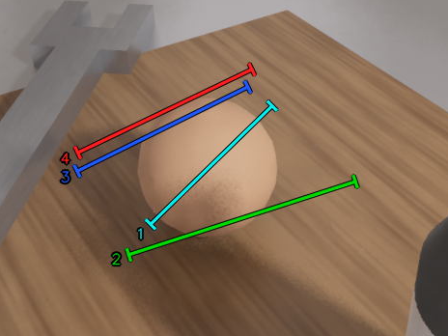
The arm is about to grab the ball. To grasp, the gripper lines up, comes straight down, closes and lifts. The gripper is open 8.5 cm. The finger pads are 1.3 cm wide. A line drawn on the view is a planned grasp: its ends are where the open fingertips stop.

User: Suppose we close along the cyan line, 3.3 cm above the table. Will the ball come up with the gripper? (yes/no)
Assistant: yes
